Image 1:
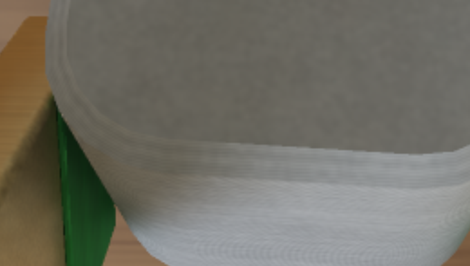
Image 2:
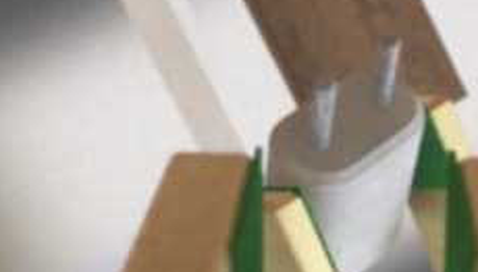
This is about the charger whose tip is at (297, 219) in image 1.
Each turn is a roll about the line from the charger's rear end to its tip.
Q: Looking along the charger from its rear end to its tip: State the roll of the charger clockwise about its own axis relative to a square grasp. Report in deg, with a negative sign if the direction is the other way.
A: 3
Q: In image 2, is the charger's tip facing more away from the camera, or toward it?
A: toward
